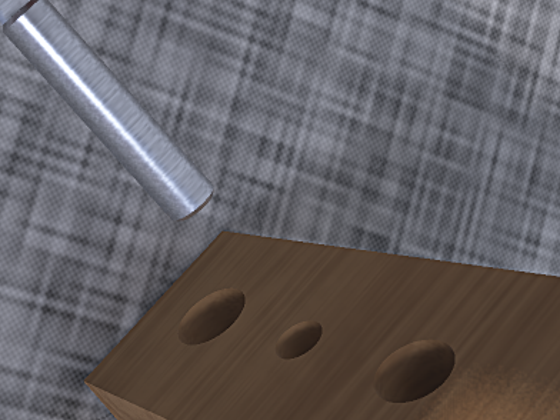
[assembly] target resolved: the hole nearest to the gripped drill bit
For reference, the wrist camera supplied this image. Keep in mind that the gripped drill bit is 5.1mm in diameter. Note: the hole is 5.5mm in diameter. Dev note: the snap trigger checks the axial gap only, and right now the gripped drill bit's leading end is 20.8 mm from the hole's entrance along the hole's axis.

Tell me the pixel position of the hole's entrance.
(298, 339)

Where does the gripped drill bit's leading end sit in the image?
(195, 206)

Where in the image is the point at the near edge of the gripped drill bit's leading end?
(199, 211)

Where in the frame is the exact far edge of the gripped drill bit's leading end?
(192, 201)

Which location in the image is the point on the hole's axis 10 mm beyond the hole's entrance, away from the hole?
(243, 271)

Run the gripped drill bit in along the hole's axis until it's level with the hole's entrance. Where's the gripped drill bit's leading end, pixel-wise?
(316, 357)

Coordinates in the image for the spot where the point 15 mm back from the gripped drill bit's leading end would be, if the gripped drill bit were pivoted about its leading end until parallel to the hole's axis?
(101, 88)

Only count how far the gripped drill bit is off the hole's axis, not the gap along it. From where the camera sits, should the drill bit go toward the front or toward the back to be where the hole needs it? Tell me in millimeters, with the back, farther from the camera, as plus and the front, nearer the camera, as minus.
+4 mm

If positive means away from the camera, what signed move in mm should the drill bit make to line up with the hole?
+4 mm

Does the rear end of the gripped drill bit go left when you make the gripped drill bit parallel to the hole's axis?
No

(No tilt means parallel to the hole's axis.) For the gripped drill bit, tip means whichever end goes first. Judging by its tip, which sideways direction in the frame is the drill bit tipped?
Right

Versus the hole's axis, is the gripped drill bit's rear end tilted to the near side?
No
